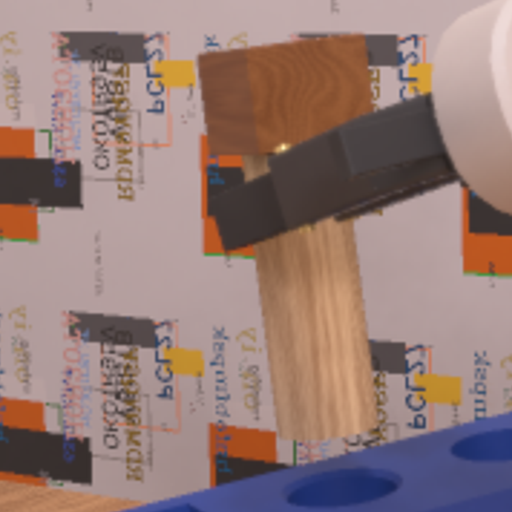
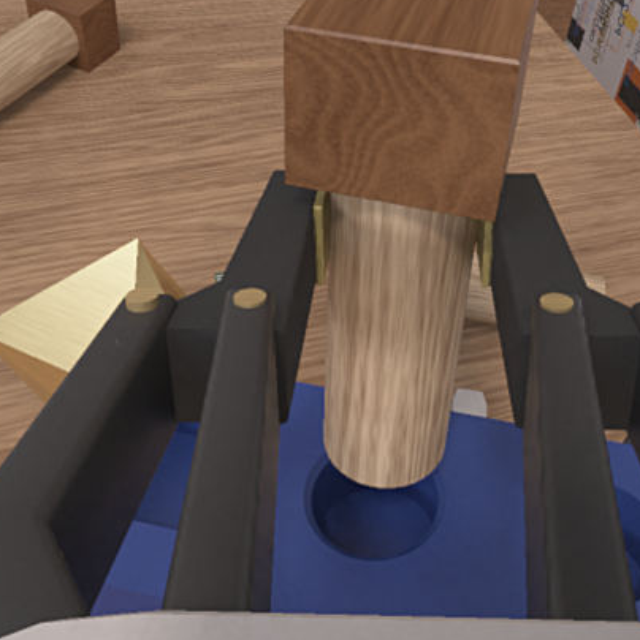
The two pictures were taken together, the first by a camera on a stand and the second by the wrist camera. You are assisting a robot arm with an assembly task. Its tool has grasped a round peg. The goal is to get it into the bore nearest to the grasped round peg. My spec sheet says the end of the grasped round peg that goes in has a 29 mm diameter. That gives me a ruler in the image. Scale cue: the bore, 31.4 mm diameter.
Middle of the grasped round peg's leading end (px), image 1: (328, 429)
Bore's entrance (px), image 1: (341, 487)
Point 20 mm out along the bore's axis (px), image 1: (332, 418)
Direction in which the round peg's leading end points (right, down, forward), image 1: [0.13, 0.99, 0.04]
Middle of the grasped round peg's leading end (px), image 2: (384, 437)
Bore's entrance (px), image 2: (374, 493)
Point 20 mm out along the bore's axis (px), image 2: (373, 446)
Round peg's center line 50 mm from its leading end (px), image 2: (398, 277)
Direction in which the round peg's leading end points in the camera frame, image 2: [-0.06, 0.80, 0.60]
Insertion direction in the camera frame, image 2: [0.01, 0.75, 0.66]
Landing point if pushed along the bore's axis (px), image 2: (384, 473)
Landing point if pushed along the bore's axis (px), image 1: (335, 481)
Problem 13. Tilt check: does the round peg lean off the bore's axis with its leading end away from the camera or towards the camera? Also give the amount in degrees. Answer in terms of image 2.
Towards, 4°
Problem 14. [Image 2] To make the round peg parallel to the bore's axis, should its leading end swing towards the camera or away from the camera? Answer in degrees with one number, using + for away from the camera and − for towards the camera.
4
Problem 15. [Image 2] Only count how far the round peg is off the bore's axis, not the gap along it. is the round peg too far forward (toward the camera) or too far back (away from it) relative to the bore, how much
too far back, 6 mm
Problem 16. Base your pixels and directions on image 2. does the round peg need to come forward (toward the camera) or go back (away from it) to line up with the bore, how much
forward, 6 mm
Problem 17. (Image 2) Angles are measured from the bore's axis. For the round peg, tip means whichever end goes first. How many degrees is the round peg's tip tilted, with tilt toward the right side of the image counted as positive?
-4°
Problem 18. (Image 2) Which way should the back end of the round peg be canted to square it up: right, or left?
It should be canted left.
